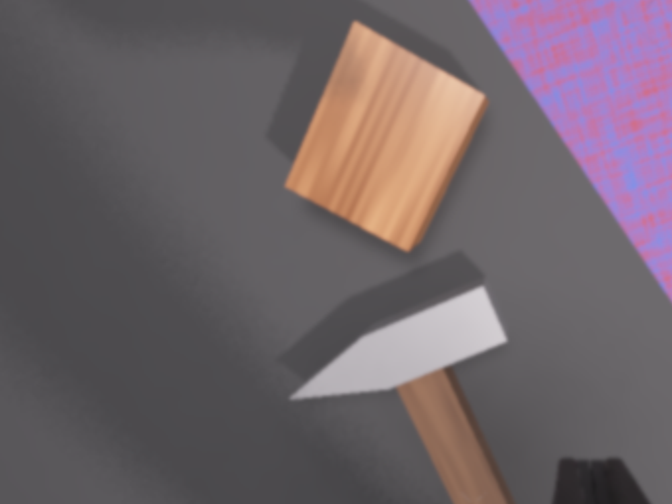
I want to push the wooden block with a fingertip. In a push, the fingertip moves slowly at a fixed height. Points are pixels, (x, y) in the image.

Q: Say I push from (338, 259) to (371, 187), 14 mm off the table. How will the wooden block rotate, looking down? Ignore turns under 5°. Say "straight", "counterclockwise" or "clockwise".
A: straight
